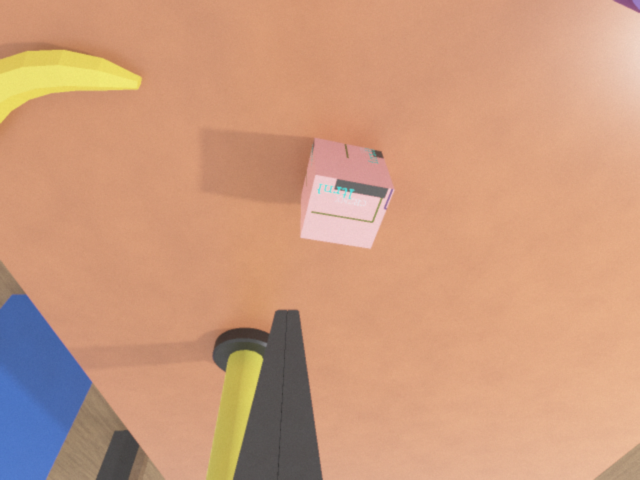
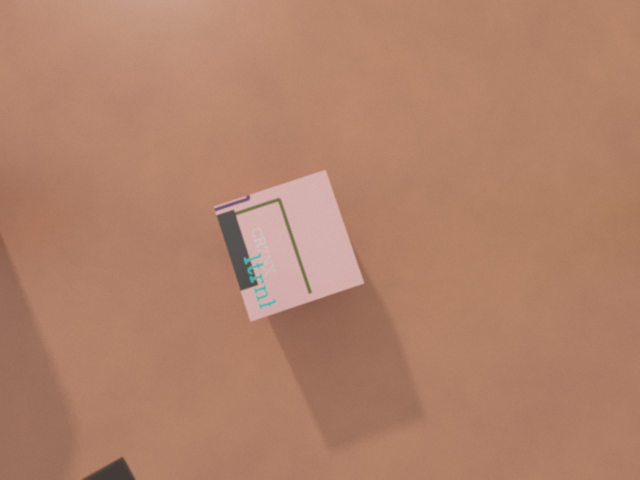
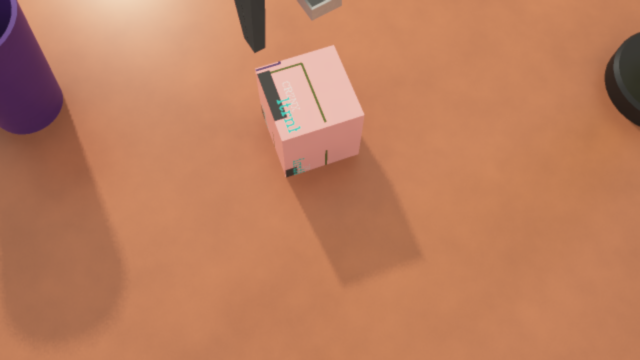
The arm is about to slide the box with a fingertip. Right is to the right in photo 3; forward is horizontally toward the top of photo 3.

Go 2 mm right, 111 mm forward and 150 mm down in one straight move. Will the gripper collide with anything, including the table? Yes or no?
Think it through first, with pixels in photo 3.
Path of the gripper's tip: [254, 44] to [281, 37]
Height above the table: 205 mm to 55 mm
Nothing is in the way.
Answer: No
